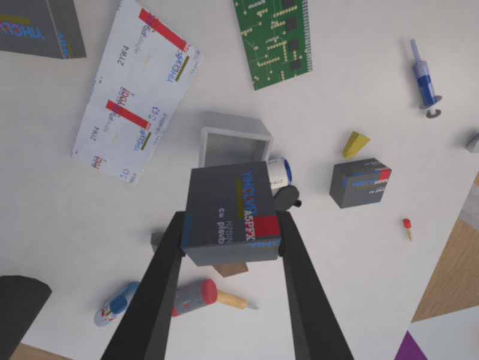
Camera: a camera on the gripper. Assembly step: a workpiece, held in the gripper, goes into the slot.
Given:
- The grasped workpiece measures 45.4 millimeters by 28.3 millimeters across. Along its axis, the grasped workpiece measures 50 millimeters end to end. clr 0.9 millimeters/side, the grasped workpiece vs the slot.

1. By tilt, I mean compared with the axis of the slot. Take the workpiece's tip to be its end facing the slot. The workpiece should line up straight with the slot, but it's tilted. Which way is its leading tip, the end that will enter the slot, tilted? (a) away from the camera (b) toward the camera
b

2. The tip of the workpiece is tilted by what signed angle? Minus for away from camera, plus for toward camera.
+16°

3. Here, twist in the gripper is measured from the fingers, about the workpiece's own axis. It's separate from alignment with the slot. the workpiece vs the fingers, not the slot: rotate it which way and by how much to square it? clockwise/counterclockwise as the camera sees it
clockwise, 6°

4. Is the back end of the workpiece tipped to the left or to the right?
left

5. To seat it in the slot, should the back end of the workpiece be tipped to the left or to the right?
right

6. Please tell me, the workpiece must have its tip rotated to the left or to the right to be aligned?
To the left.

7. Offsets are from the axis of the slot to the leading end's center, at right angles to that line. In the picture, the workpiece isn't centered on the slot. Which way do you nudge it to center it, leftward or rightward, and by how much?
Rightward, 6 mm

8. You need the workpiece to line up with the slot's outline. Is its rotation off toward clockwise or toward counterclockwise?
It's off toward counterclockwise.

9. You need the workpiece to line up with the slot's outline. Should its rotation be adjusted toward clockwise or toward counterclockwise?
It should be adjusted toward clockwise.

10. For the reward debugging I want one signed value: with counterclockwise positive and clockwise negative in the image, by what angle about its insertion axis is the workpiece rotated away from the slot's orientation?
18°
